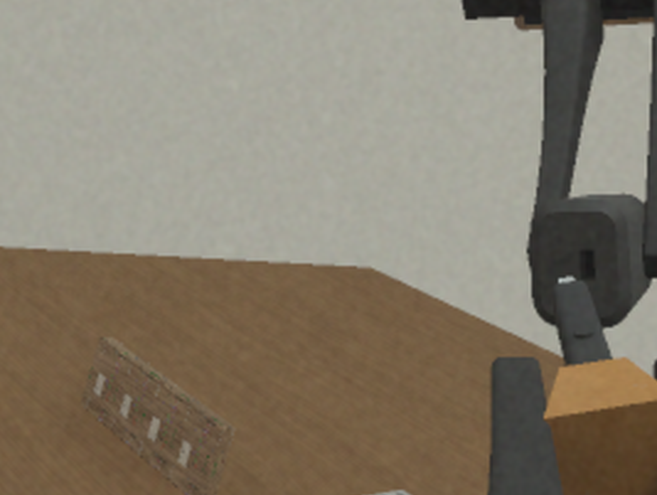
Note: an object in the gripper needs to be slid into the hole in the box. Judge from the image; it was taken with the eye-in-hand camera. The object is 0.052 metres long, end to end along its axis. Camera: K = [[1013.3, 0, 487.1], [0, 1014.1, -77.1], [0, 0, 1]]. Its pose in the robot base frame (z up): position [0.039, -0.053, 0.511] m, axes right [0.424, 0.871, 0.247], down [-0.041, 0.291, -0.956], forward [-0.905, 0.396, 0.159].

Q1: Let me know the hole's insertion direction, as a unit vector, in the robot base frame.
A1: [-0.76, 0.65, -0.01]
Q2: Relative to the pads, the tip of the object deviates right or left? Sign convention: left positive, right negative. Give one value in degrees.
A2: 0.0
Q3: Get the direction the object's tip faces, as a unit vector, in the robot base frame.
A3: [-0.91, 0.38, 0.14]
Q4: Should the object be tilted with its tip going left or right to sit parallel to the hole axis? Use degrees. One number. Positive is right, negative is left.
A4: 14.6
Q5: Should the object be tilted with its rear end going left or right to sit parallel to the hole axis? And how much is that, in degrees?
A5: left, 14.6 degrees
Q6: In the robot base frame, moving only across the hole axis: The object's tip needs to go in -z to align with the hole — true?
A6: no
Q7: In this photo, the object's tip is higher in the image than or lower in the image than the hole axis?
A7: lower
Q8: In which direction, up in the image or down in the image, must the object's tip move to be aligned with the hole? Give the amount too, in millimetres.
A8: up, 1.4 mm
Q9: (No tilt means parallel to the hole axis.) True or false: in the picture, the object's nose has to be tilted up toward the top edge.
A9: False
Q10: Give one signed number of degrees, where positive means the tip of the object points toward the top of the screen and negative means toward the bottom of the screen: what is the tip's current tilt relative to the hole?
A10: 12.5
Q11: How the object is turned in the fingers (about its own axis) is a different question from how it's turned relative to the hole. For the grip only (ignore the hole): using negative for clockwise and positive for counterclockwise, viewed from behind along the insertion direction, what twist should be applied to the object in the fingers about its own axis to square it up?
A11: -9.4°
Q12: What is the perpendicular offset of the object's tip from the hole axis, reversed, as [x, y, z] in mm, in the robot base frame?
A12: [-0.7, -0.8, 1.2]
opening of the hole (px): (587, 264)
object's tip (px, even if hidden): (567, 290)
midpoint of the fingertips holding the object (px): (596, 382)
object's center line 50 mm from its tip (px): (619, 471)
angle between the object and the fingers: 0.0 degrees
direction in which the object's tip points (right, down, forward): [-0.02, 0.02, 1.00]
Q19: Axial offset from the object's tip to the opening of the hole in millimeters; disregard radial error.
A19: Unclear from nearly end-on: about 18 to 37 mm. A look from the side would settle it.
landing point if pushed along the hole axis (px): (592, 273)
